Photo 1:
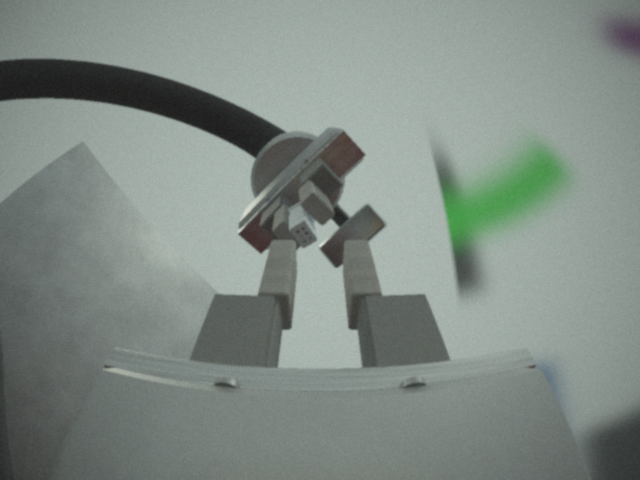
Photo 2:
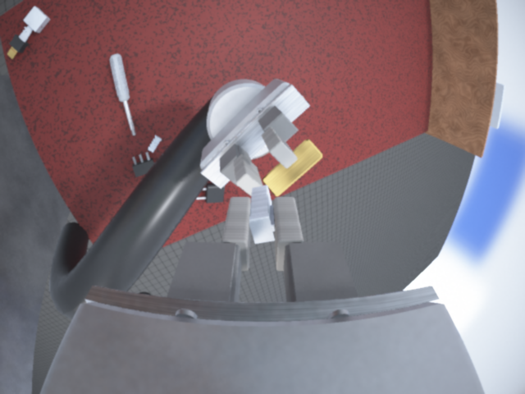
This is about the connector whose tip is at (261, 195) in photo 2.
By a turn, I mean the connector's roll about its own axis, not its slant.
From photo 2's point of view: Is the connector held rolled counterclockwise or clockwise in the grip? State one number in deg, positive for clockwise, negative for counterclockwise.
-12

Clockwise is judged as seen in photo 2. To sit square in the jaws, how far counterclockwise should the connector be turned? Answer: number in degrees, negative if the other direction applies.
-12

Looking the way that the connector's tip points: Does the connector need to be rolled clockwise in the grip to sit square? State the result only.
Yes
